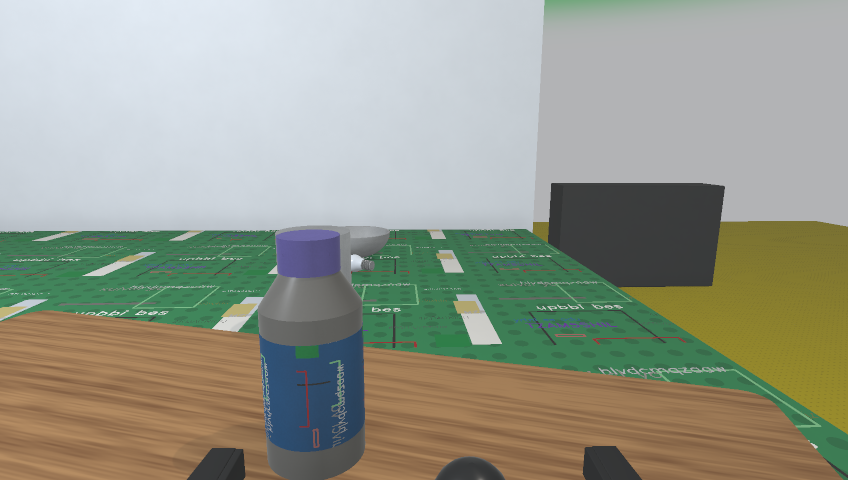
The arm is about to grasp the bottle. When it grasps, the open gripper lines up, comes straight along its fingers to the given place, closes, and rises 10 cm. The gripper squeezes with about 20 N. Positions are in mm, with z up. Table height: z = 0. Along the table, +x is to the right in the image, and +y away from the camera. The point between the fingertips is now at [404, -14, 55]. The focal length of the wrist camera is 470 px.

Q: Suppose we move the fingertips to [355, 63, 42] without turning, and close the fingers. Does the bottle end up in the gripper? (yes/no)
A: yes
